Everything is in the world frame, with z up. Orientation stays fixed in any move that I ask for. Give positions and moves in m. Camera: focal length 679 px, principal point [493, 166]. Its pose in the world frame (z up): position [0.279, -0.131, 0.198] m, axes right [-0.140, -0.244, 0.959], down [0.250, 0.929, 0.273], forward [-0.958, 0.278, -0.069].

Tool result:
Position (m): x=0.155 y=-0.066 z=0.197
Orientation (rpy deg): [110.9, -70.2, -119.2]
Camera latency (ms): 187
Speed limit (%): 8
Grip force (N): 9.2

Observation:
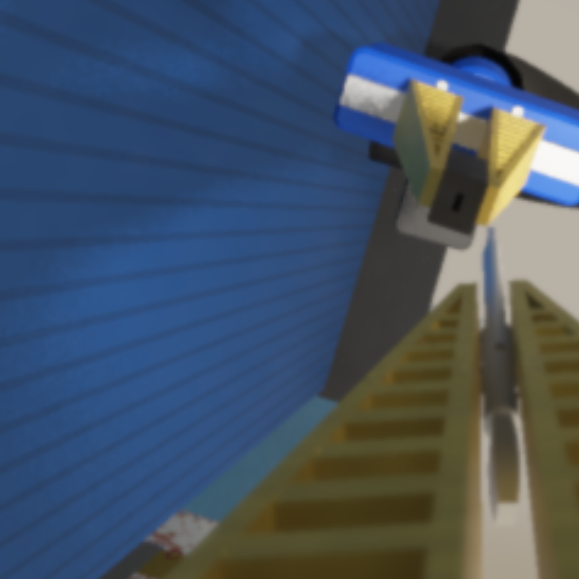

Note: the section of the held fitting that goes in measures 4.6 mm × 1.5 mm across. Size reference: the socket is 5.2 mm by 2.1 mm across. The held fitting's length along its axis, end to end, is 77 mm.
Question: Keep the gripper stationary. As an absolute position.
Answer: x=0.155 y=-0.066 z=0.197
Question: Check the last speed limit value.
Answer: 8%
